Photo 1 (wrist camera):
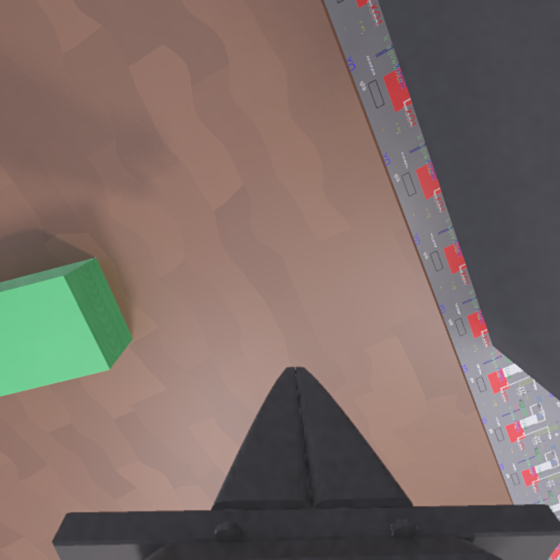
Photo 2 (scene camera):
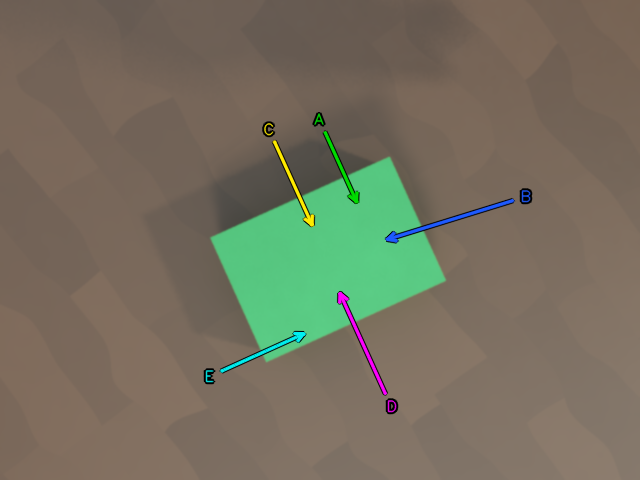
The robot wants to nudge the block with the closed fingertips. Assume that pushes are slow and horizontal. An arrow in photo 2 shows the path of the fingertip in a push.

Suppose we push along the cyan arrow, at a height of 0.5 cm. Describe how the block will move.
It slides, and turns counterclockwise by about 20° (seen from above).
